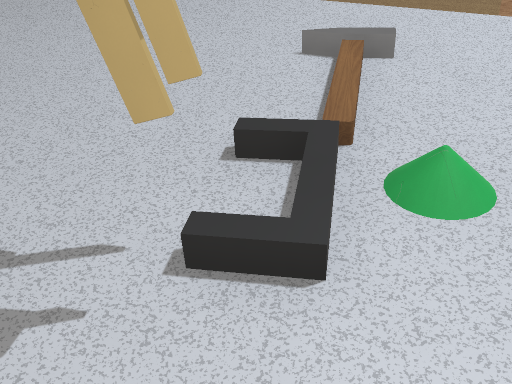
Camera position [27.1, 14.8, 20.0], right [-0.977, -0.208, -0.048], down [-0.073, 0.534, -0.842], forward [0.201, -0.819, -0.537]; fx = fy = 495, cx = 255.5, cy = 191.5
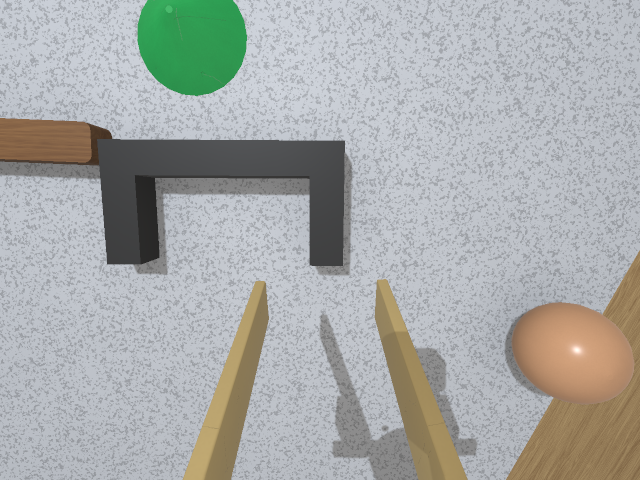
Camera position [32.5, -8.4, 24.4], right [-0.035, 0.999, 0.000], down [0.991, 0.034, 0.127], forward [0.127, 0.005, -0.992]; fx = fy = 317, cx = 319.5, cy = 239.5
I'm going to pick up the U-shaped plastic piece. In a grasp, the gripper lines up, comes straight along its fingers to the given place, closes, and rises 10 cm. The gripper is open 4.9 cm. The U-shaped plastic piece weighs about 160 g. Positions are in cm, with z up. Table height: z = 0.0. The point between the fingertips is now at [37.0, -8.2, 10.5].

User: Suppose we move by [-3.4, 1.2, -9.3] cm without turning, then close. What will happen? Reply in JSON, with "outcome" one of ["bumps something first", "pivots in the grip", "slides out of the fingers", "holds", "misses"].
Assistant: {"outcome": "holds"}

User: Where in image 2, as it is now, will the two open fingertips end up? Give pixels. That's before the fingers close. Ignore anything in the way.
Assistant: [305, 216] and [372, 215]
